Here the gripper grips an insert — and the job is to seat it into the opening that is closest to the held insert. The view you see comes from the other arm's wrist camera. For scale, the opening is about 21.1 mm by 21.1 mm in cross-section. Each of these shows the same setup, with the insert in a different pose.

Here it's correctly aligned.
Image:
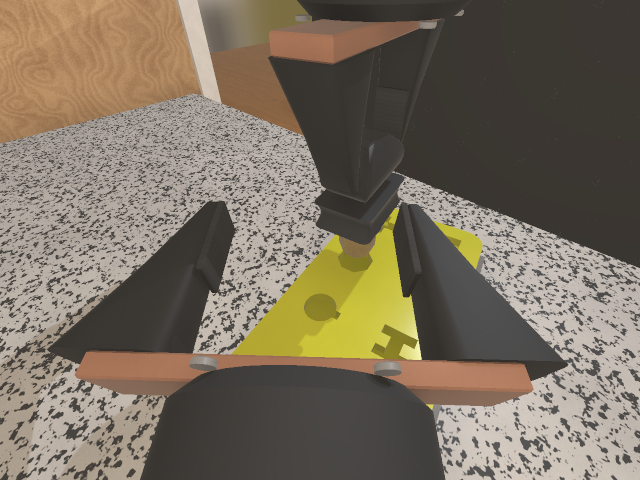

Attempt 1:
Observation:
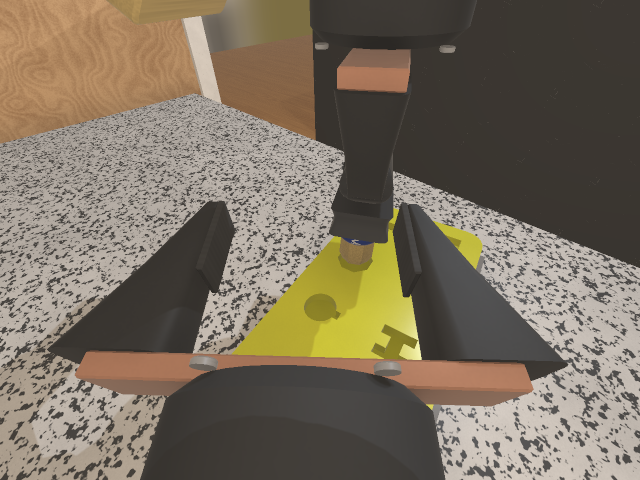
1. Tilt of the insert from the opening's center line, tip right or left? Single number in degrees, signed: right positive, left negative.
-3

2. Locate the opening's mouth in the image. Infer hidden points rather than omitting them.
(355, 259)

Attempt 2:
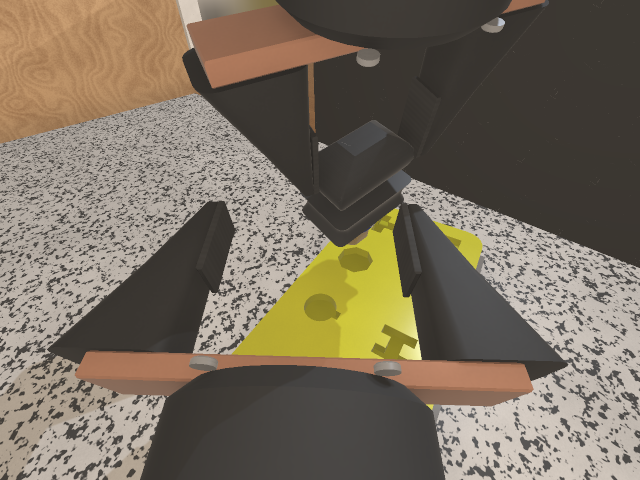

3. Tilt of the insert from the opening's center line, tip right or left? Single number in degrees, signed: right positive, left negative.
-2

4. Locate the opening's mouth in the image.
(355, 259)

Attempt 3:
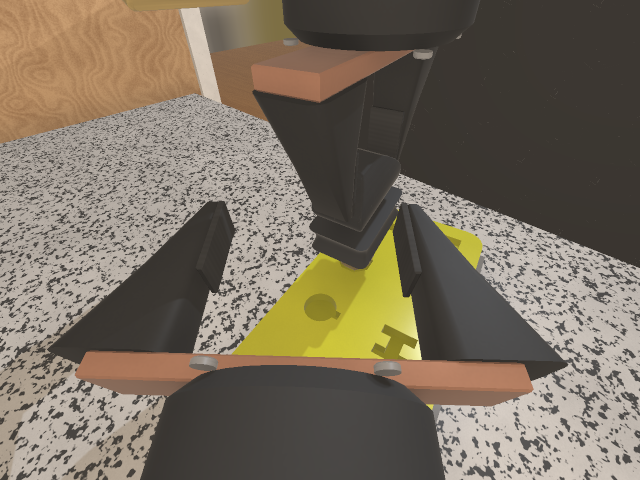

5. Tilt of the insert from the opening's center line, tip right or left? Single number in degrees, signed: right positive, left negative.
+2

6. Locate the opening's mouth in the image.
(355, 259)
